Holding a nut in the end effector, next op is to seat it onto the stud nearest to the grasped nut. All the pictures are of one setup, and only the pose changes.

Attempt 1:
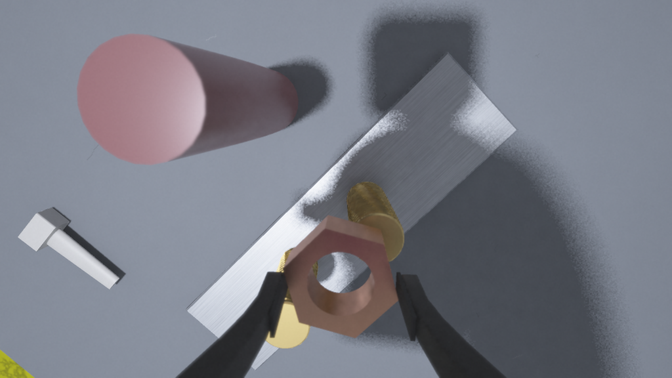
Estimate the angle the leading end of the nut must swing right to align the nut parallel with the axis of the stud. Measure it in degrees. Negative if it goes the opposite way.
-2
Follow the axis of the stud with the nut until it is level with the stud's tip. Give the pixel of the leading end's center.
[341, 260]

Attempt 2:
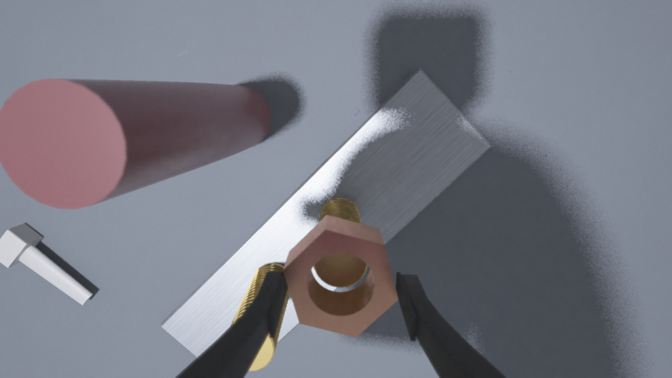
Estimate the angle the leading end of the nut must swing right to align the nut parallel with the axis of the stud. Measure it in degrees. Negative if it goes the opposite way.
0
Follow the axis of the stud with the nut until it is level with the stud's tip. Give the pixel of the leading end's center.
[340, 262]

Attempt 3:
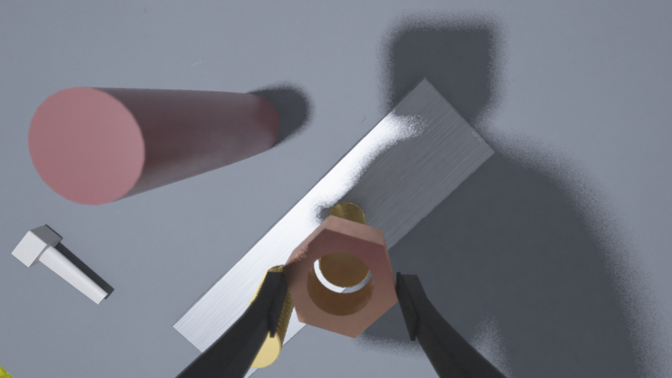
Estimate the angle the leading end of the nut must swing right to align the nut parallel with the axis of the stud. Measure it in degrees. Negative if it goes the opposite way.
-3
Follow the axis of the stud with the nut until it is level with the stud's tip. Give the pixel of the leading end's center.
[344, 258]

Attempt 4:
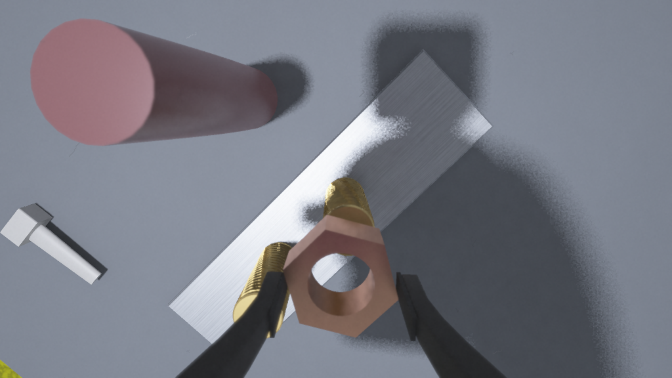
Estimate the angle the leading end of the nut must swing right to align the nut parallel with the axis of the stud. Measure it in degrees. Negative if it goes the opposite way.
0
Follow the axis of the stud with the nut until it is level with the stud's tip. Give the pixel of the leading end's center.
[340, 257]

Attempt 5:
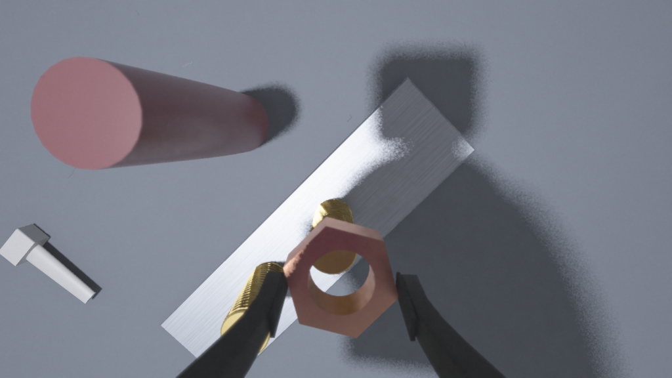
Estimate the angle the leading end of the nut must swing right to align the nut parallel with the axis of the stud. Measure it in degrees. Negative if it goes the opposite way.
1
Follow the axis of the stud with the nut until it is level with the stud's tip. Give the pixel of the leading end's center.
[339, 257]

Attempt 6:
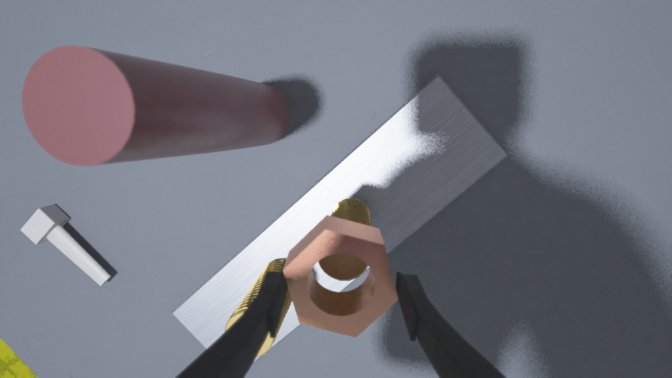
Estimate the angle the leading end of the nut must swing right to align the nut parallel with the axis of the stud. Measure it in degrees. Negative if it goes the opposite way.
5
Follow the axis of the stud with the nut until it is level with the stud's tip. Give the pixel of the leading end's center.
[341, 260]

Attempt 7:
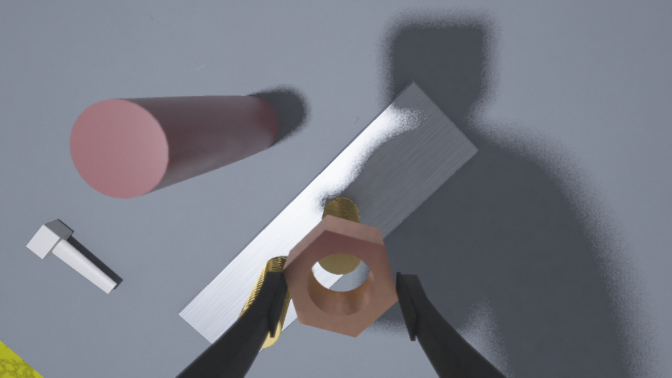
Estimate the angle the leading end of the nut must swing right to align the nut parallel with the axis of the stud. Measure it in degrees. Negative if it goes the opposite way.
0
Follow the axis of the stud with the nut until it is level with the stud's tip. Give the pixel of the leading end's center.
[341, 243]

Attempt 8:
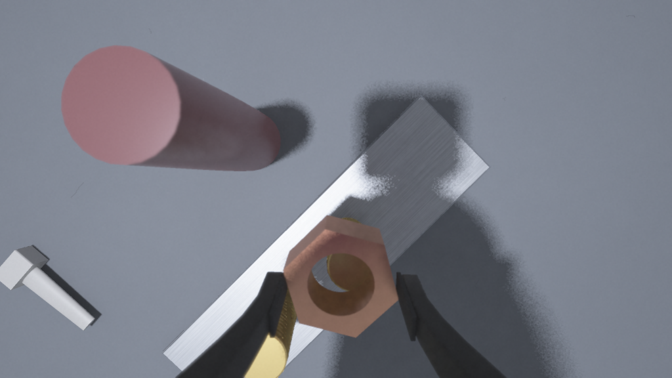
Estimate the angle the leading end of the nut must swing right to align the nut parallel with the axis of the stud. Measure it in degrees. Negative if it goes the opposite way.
-1
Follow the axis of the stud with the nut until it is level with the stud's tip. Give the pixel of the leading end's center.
[340, 261]
